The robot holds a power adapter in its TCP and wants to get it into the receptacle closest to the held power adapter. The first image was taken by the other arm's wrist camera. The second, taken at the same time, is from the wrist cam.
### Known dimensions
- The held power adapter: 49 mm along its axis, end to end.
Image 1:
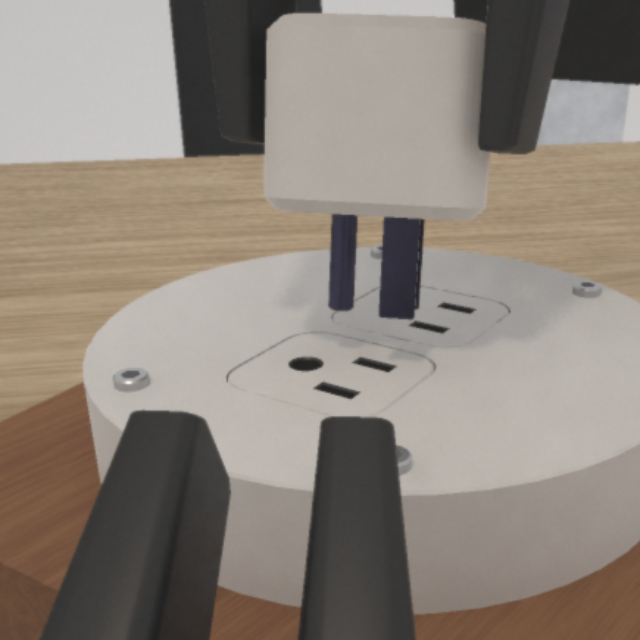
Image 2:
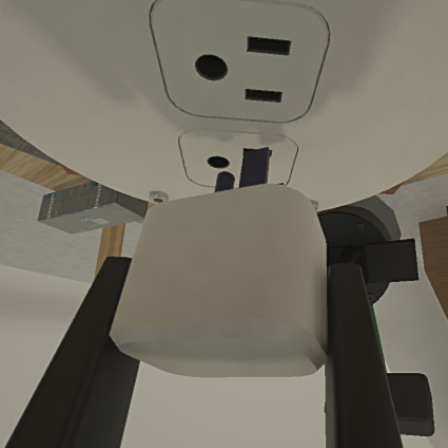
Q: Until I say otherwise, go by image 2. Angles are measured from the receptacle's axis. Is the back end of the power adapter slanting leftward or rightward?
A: It slants leftward.
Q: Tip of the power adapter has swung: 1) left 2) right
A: 2
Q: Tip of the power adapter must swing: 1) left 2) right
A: 1
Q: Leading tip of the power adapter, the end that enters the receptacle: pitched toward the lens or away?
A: Away
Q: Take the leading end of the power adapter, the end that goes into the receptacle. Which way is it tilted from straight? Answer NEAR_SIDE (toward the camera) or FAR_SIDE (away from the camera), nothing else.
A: FAR_SIDE
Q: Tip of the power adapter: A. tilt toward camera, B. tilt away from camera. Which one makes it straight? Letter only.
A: A
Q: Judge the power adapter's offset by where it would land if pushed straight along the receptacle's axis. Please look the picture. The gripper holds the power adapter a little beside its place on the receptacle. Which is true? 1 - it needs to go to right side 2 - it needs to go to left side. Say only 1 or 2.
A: 2
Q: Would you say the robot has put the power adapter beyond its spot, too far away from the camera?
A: No
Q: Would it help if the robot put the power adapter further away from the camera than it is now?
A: Yes
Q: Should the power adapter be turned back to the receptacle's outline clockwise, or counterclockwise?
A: clockwise
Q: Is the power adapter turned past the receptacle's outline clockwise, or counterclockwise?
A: counterclockwise
